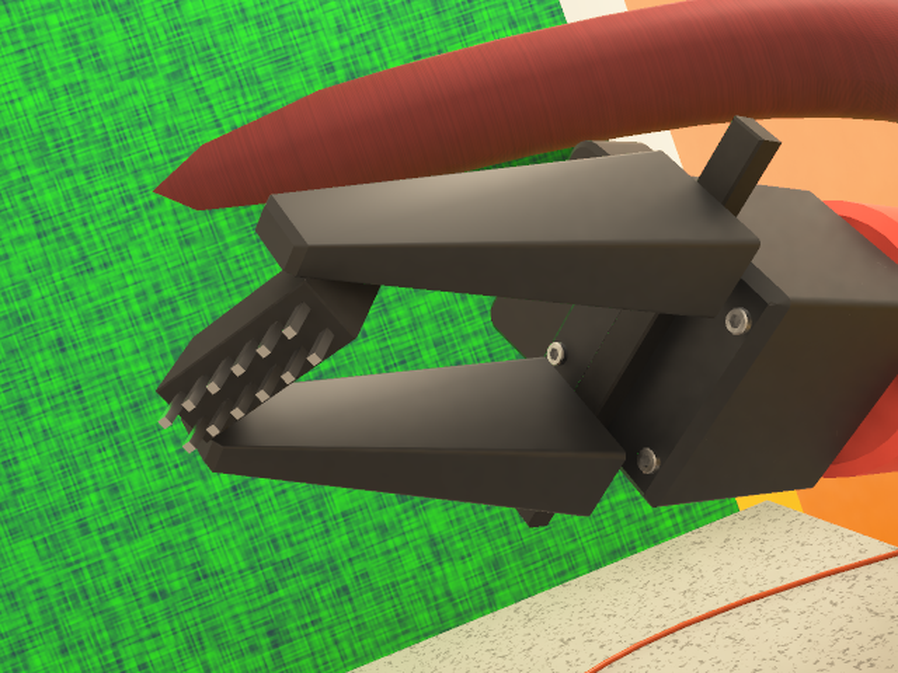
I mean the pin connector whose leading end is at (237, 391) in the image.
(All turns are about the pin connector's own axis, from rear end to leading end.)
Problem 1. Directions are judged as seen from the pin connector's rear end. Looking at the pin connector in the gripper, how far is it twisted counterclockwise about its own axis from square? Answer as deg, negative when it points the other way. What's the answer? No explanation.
+26
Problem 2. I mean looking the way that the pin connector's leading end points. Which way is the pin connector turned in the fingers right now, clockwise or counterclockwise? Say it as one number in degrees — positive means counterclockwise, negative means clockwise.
+26
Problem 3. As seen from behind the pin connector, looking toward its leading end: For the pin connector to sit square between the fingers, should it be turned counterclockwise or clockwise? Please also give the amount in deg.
26 degrees clockwise
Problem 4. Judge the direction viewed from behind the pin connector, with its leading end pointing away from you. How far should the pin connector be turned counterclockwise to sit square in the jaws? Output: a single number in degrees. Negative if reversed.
-26
